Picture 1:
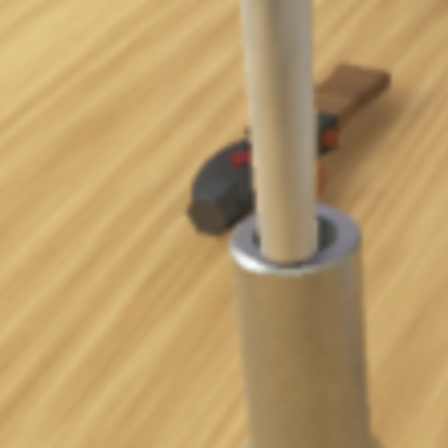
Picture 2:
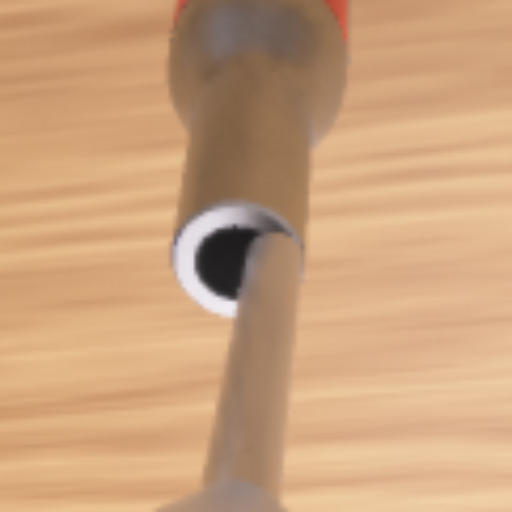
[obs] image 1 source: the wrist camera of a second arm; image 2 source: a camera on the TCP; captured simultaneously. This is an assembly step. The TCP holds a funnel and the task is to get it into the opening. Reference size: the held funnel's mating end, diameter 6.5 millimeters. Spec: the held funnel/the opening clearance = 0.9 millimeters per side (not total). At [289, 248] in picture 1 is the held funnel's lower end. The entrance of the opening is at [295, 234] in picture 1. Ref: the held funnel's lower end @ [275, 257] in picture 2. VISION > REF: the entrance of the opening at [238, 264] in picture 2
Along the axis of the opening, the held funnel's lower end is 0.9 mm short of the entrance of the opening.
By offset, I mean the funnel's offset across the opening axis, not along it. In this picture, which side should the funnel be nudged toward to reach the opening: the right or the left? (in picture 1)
It should be nudged toward the right.

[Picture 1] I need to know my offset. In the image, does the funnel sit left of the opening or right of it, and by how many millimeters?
Left of it, 1 mm

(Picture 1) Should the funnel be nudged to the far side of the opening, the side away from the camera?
Yes

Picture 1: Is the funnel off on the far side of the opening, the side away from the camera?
No

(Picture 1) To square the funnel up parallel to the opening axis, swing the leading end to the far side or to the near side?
far side

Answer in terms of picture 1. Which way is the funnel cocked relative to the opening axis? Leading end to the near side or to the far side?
near side
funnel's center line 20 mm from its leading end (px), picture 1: [278, 48]
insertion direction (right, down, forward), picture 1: [0.02, 0.73, 0.68]
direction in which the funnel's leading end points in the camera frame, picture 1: [0.01, 0.76, 0.65]
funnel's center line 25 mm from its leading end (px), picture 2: [247, 445]
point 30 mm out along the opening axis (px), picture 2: [214, 491]
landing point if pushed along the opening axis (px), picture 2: [275, 251]
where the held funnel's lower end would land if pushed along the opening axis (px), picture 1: [289, 256]
